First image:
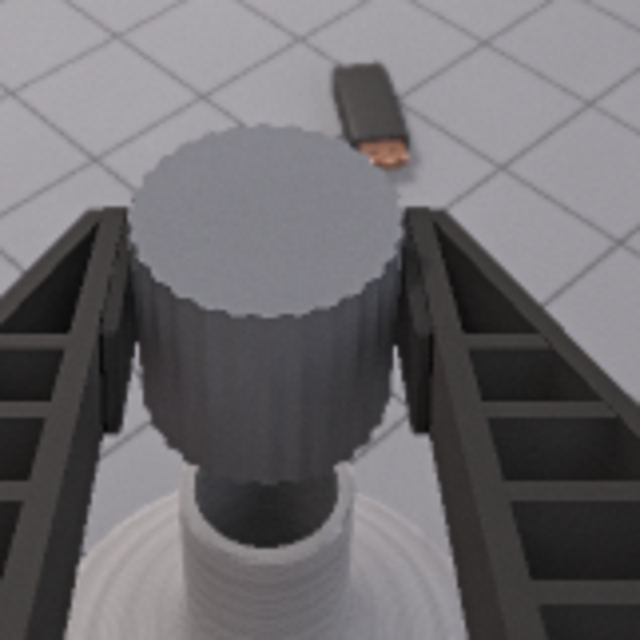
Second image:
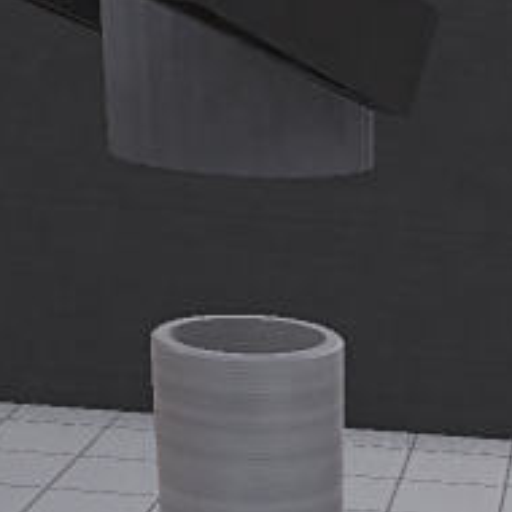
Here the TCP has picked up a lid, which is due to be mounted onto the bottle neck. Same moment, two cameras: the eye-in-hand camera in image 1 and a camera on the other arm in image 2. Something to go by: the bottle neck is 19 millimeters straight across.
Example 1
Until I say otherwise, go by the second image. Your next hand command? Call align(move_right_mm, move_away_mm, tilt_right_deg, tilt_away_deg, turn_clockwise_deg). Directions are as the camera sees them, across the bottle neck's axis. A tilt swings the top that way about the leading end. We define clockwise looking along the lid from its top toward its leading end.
align(0.0, 0.0, 0, 0, 0)
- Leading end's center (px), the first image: (266, 380)
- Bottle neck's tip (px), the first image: (266, 485)
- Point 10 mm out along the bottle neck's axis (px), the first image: (266, 426)
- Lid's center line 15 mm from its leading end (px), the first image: (266, 276)
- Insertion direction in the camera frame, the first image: [0.00, 0.77, 0.64]
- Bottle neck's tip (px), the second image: (248, 335)
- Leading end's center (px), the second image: (243, 157)
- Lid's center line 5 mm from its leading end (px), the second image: (241, 102)
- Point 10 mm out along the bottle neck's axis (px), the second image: (245, 233)
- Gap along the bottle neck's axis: 17.3 mm
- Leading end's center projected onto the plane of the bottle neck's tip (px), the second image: (248, 335)
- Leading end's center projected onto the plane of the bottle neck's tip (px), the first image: (266, 485)
